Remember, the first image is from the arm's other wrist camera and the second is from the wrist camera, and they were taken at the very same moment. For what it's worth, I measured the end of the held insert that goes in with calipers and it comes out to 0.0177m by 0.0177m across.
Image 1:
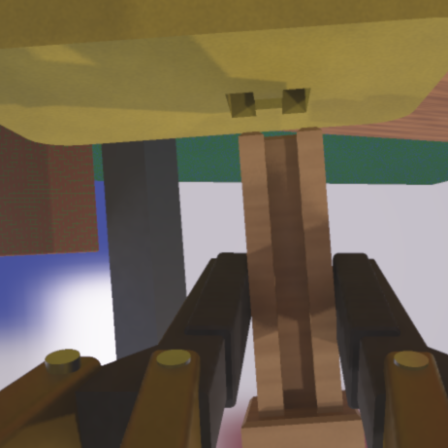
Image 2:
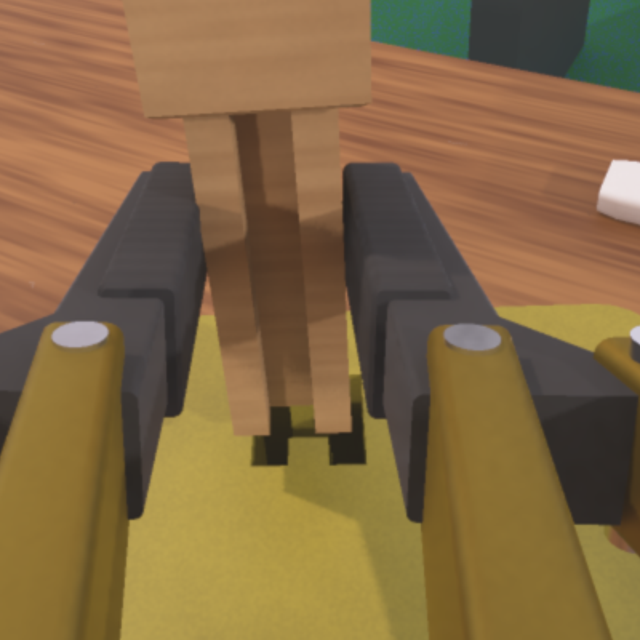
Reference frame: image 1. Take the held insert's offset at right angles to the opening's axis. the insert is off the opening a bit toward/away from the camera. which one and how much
toward, 2 mm

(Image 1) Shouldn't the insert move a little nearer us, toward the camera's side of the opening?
No

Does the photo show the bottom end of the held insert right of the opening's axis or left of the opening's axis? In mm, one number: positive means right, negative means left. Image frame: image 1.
2

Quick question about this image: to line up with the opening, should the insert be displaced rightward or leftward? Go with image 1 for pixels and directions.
It should be displaced leftward.

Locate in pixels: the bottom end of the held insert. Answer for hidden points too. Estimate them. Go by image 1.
(280,138)

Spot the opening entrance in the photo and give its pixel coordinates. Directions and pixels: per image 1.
(268,103)

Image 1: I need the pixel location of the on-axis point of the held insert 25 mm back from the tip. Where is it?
(288,248)

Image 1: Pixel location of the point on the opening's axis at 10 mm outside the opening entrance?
(271,147)

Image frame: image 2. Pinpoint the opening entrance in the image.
(308,418)

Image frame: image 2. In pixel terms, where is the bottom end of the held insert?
(292,392)

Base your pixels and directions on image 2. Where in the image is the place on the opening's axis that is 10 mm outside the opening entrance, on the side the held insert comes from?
(304,377)

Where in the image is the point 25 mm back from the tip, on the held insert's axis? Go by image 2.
(281,276)

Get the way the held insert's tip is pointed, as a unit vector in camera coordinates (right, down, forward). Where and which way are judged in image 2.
[0.09, 0.80, 0.59]

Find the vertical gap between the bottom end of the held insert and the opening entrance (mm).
8

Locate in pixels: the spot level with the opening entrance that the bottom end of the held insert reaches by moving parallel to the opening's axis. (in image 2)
(295,426)

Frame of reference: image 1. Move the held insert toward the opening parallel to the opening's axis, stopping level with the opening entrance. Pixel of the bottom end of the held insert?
(277,101)

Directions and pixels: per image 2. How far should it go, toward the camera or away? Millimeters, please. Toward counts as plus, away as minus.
-1 mm

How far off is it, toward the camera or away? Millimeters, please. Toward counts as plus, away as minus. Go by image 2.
+1 mm
